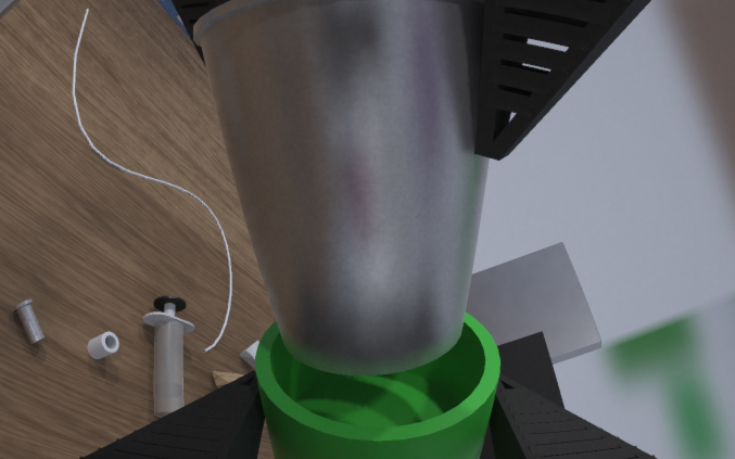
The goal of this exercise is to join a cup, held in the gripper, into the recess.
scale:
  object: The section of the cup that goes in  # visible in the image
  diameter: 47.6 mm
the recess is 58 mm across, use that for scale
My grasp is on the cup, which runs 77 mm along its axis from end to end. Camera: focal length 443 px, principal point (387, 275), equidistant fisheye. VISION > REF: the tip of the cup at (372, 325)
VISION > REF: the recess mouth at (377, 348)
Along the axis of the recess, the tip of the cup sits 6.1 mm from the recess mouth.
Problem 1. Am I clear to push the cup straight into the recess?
Not yet. Swing the cup's back end 4° to the right and 6° toward the viewer, pivoting on its leading end. Then guide it straight in.
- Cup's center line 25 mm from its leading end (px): (365, 234)
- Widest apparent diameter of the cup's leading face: 179 px
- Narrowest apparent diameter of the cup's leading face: 84 px
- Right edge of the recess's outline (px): (483, 348)
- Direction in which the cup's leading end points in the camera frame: [0.05, 0.93, 0.36]
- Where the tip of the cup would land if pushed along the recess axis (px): (372, 343)
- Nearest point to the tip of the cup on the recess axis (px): (378, 329)
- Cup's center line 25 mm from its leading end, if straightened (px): (372, 238)
